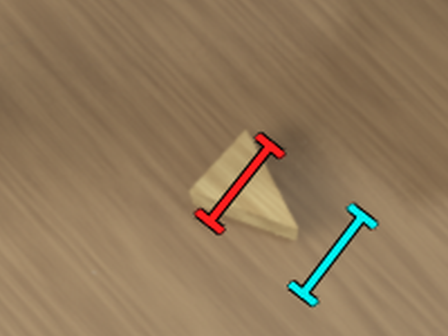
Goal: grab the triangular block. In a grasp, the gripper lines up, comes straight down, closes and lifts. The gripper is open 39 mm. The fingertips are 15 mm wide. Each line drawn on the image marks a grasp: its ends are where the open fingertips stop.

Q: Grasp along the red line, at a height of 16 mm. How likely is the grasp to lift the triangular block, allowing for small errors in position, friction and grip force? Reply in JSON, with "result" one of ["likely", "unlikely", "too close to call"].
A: {"result": "likely"}
